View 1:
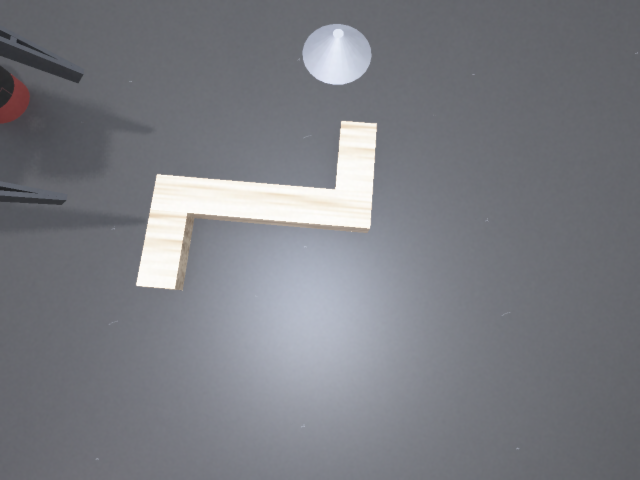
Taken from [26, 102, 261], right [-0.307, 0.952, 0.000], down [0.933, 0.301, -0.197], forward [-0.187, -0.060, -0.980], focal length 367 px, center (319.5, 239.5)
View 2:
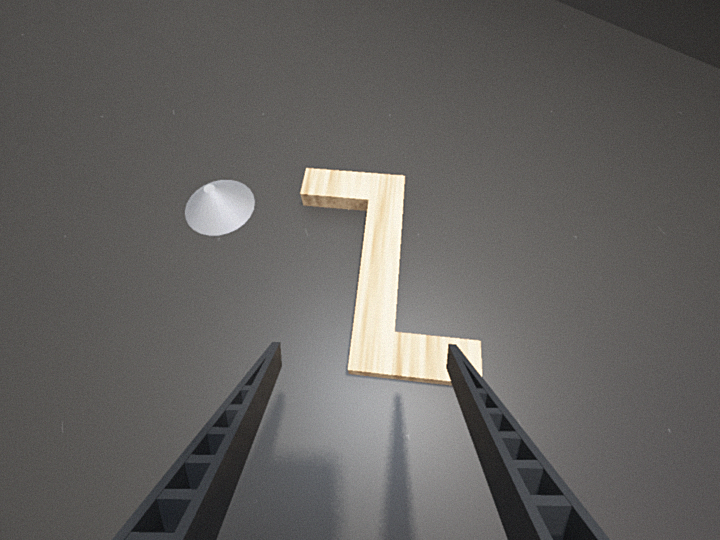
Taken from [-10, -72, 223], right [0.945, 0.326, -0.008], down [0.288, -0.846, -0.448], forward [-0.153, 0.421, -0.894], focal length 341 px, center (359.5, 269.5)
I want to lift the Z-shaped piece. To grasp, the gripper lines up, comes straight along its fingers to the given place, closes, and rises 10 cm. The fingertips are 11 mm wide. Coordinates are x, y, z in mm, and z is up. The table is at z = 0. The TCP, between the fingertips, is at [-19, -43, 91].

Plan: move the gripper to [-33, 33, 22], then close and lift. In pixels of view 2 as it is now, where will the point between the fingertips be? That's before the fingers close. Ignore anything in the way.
[380, 262]

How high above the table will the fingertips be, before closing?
22 mm

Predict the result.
The fingers miss it, and close on air.
